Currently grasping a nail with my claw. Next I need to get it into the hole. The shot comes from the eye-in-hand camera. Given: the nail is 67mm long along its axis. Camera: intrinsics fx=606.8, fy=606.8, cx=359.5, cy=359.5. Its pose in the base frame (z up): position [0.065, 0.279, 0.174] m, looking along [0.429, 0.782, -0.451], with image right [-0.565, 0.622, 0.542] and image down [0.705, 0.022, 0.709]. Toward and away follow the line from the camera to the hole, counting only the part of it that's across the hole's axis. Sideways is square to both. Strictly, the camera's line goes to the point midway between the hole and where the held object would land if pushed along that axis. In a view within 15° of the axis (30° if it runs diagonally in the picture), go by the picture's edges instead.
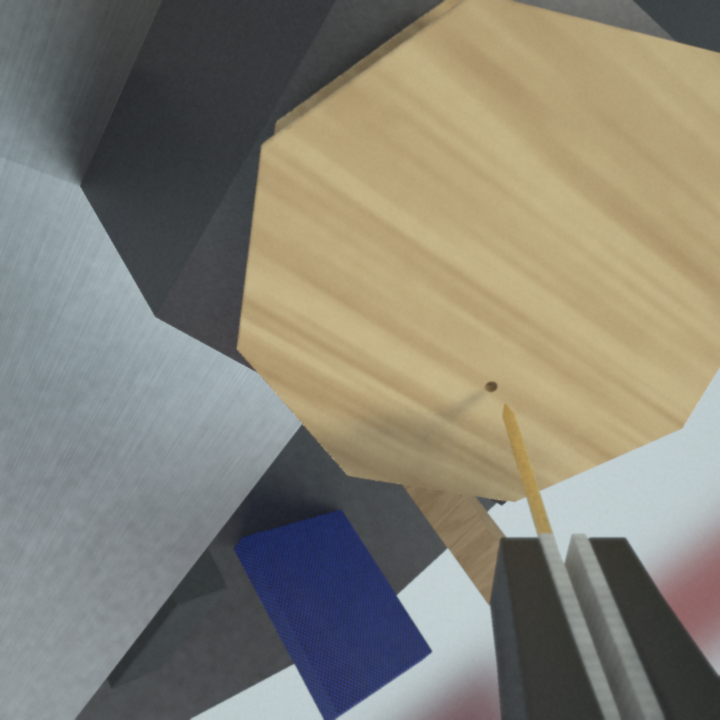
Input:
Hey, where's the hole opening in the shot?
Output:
(491, 386)
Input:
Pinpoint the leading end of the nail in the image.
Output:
(504, 403)
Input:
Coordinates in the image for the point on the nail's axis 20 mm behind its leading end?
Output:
(524, 467)
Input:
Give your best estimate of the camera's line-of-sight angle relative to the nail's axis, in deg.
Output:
41
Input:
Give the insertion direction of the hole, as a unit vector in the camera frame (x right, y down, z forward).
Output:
[0.00, -0.52, 0.85]
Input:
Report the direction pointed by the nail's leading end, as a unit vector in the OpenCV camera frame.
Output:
[0.00, -0.57, 0.82]
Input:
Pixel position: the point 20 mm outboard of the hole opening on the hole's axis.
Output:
(508, 439)
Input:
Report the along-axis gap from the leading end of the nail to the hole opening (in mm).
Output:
7.9
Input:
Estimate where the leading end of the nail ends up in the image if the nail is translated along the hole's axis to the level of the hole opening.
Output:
(498, 384)
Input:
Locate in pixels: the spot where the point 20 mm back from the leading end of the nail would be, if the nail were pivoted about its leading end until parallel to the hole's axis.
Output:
(525, 462)
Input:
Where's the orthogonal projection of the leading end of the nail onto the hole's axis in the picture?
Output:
(497, 406)
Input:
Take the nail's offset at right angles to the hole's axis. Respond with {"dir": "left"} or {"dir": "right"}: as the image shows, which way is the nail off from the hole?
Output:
{"dir": "right"}
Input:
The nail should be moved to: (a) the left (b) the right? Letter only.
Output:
a
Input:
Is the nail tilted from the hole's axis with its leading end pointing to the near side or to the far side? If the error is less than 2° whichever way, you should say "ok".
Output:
Near side
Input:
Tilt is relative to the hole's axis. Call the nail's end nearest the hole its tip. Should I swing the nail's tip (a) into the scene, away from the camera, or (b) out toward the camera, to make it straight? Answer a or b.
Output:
a
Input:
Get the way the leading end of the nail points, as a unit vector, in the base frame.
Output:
[-0.05, 0.63, -0.78]
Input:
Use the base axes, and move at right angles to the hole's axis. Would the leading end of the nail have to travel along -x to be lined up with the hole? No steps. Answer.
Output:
No
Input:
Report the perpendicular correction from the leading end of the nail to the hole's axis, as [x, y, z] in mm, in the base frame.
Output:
[1.5, -0.7, -0.6]
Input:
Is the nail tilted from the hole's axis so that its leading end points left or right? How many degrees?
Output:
1° right
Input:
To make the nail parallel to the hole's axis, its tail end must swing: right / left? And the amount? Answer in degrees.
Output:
1° right
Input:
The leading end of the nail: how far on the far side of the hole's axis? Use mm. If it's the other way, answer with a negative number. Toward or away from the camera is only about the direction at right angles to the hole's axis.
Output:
-0.1
